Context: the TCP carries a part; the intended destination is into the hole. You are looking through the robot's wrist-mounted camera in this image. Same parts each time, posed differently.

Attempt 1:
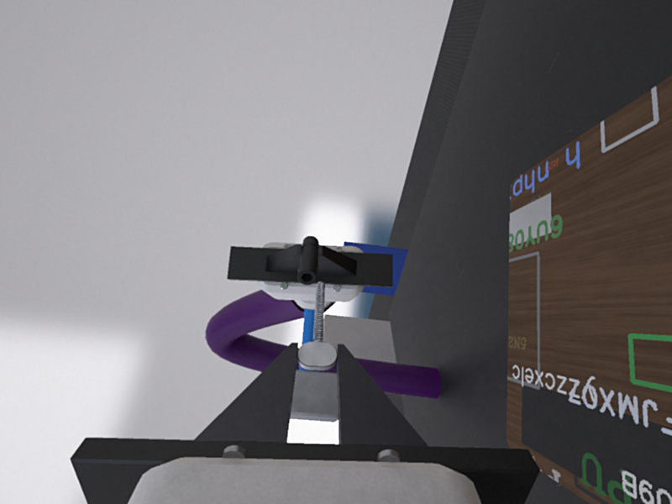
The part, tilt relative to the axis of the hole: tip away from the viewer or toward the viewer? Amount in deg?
Toward, 10°
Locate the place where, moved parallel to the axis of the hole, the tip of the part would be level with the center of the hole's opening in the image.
[320, 281]
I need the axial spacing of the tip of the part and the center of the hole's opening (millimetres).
2.0 mm

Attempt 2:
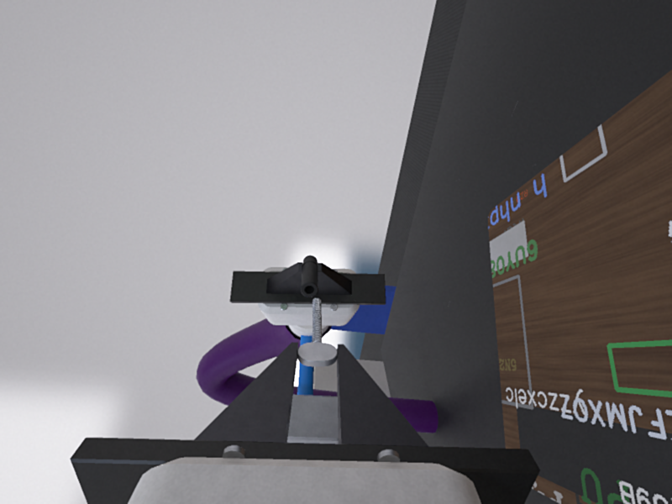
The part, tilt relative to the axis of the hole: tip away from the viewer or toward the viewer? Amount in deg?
0°
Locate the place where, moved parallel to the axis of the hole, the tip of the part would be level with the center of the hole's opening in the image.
[316, 289]
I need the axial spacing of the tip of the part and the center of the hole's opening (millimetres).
10.9 mm

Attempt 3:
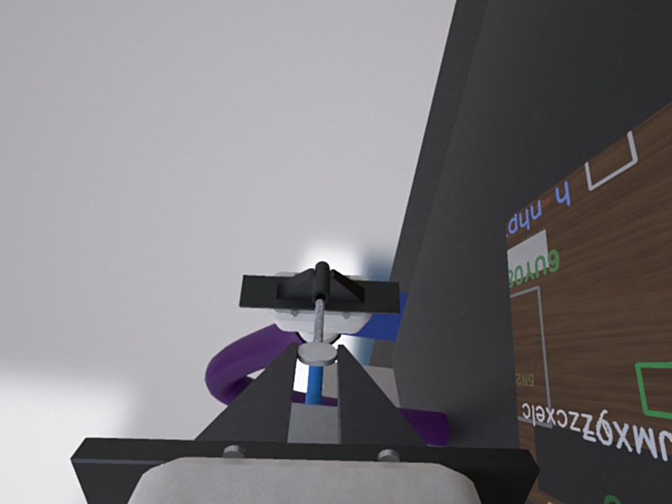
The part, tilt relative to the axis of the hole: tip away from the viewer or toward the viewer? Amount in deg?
Away, 1°
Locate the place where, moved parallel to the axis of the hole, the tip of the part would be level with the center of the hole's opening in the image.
[320, 299]
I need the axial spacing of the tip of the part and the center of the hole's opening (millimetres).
2.7 mm

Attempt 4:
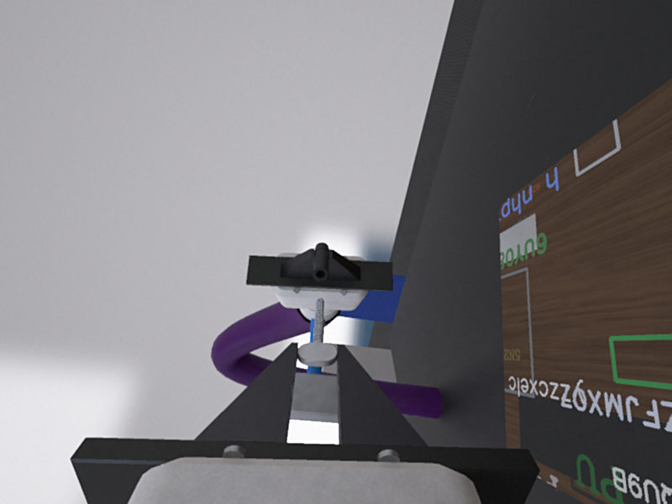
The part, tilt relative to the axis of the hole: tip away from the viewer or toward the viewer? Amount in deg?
Away, 2°
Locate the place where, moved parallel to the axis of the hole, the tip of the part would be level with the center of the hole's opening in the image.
[321, 274]
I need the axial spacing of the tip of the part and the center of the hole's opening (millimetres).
24.9 mm

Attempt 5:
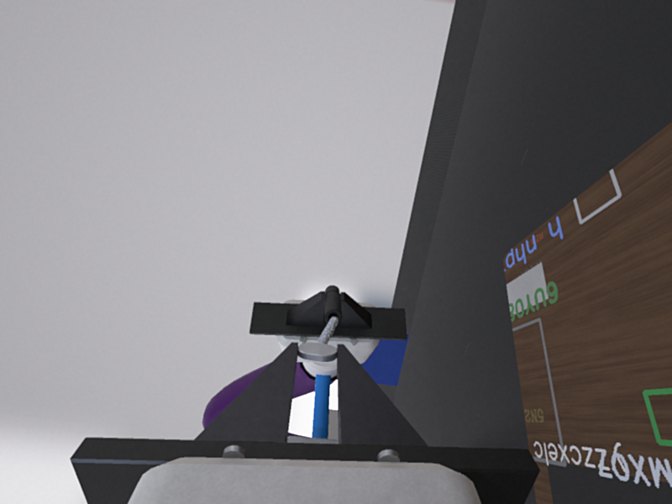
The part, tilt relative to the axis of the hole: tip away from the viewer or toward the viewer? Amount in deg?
Away, 10°
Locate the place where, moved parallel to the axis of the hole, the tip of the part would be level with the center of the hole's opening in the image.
[334, 313]
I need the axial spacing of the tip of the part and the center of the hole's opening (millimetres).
7.0 mm

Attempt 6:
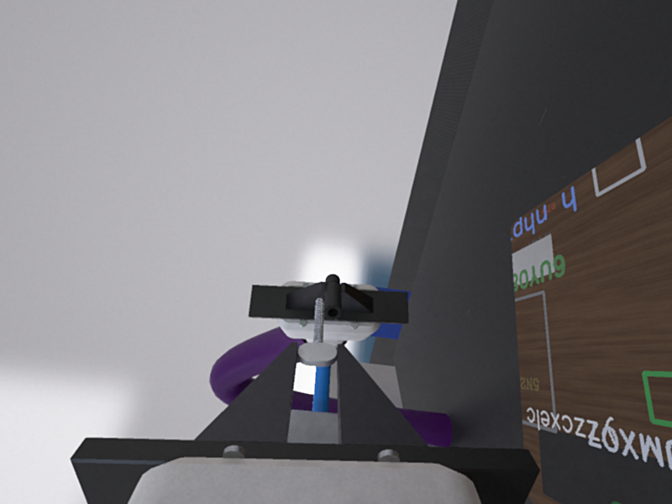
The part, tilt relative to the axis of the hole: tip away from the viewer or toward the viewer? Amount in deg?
0°
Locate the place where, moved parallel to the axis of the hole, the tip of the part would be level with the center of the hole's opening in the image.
[320, 301]
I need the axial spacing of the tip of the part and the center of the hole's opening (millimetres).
0.2 mm

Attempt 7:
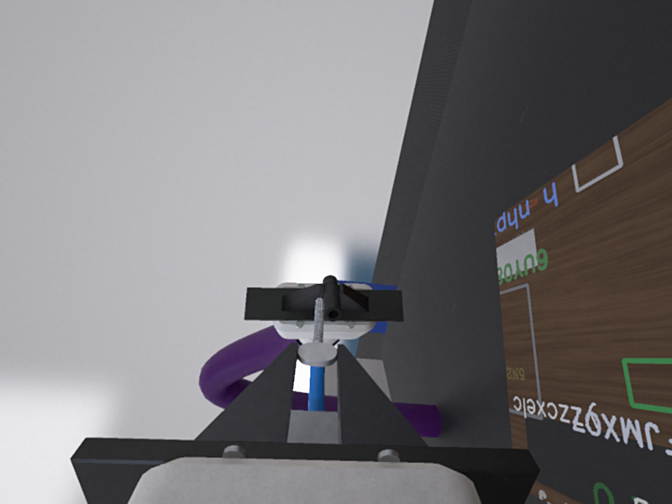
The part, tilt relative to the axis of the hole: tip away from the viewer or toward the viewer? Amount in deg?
Away, 1°
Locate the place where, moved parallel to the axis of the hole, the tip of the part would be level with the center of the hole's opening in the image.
[320, 301]
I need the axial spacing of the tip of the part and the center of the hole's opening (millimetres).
0.2 mm

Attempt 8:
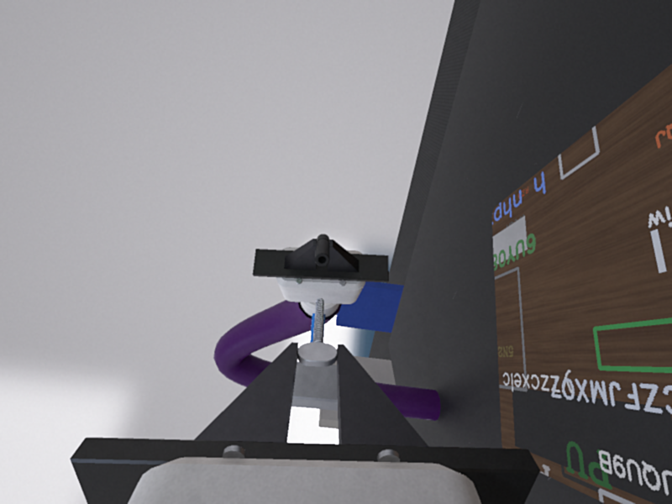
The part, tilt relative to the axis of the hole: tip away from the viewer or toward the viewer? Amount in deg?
0°
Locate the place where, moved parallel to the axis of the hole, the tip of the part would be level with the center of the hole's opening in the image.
[322, 260]
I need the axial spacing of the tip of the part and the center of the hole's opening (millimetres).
45.3 mm
